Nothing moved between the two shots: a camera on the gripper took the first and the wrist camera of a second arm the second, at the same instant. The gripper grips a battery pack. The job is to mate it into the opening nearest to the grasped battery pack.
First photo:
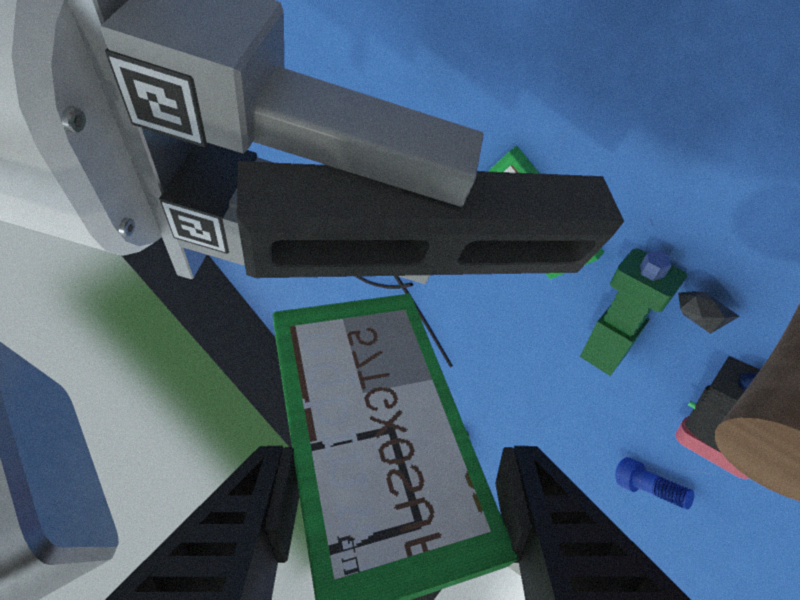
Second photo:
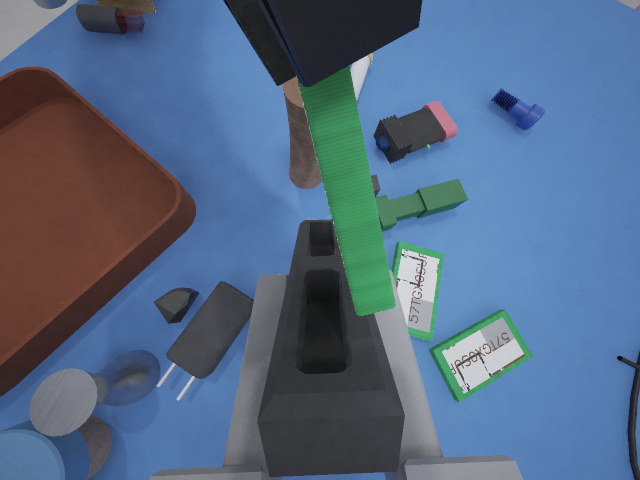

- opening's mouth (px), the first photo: [352, 254]
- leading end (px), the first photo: [344, 310]
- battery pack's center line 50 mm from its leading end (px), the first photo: [405, 529]
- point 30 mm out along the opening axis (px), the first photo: [366, 375]
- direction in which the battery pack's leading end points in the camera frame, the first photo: [-0.28, -0.74, 0.61]
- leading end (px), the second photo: [360, 270]
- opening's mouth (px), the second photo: [321, 306]
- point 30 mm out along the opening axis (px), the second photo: [315, 176]
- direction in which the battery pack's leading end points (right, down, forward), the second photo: [0.25, 0.92, 0.30]
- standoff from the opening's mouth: 10.2 mm
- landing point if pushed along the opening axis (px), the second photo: [359, 309]
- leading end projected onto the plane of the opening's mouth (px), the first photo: [340, 274]
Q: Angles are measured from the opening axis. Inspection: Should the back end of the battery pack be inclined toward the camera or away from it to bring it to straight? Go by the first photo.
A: The back end should be inclined 11° away from the camera.
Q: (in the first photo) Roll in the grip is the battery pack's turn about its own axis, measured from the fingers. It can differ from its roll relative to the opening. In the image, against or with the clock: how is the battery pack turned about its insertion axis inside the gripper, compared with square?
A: with the clock
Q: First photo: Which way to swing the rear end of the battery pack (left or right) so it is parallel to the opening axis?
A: left
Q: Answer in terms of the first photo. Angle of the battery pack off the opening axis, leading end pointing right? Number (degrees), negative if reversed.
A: -8
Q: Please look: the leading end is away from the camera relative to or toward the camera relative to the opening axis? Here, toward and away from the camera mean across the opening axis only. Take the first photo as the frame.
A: away
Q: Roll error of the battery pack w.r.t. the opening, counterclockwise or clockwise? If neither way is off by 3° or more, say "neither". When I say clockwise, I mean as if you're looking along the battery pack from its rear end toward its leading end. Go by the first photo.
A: neither
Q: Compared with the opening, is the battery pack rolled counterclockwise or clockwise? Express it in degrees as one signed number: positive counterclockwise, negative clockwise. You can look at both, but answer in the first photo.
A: 1
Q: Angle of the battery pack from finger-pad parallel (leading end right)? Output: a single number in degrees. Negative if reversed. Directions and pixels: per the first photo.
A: -17
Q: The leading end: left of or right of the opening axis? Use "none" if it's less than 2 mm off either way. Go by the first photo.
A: left
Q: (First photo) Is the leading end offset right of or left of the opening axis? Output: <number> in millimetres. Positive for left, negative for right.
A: 3.3
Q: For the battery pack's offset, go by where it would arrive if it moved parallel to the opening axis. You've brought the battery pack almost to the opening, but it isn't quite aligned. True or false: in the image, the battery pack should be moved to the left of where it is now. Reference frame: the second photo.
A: True
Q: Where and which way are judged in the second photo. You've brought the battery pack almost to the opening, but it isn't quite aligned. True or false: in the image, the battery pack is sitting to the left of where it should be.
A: False
